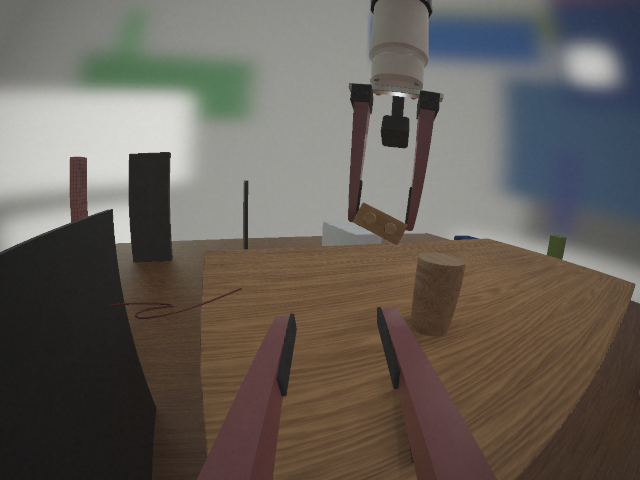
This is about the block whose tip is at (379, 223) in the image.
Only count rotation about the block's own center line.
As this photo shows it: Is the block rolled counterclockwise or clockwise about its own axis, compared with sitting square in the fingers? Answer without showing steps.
clockwise
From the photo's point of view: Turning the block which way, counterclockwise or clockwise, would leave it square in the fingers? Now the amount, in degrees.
19 degrees counterclockwise
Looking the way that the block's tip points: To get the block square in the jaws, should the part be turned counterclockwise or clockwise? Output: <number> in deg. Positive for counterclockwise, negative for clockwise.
-19
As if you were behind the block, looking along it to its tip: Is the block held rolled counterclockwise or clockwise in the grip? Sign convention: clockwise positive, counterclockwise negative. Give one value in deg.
-19
